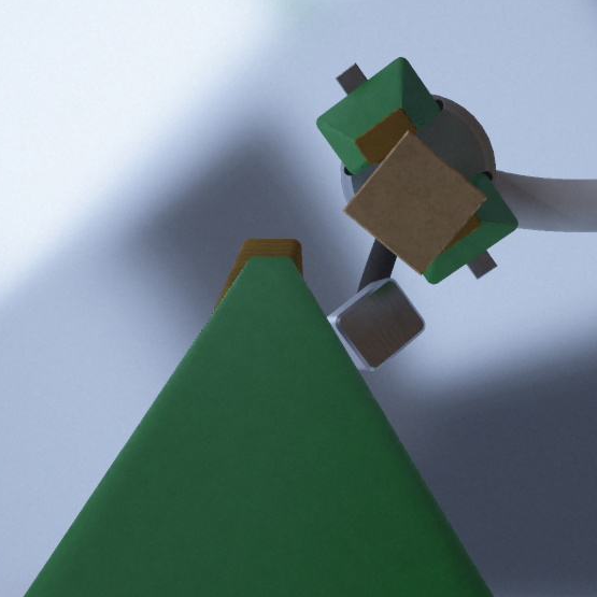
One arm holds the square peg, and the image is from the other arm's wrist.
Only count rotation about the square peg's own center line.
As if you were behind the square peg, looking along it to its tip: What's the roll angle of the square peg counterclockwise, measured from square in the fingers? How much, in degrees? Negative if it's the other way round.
-15
